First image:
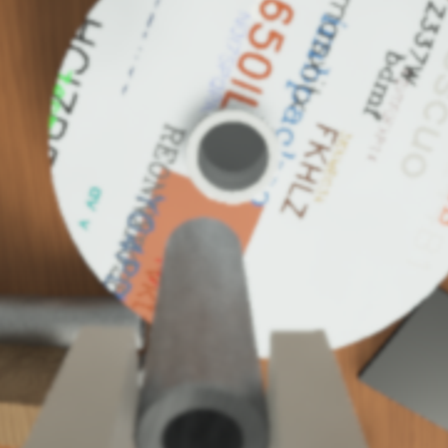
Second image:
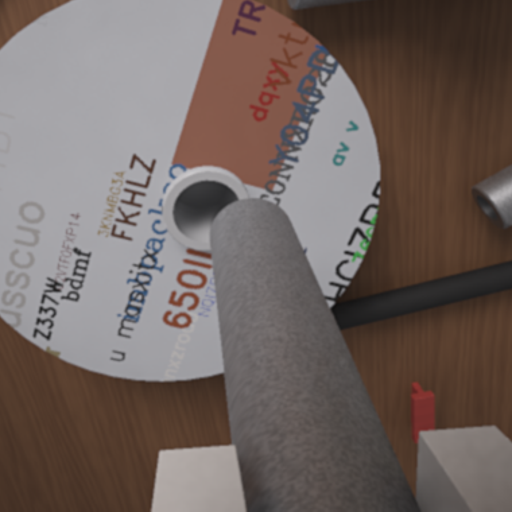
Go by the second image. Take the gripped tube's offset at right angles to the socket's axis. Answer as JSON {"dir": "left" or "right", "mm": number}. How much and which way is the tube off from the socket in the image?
{"dir": "right", "mm": 9}

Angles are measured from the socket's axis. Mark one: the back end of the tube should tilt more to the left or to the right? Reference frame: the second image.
right

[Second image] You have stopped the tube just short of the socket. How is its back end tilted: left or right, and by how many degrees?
Left, 2°

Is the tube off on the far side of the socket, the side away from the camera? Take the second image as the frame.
No

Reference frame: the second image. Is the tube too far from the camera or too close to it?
Too close to the camera, by 12 mm.

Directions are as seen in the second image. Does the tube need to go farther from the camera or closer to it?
Farther from the camera, by 12 mm.
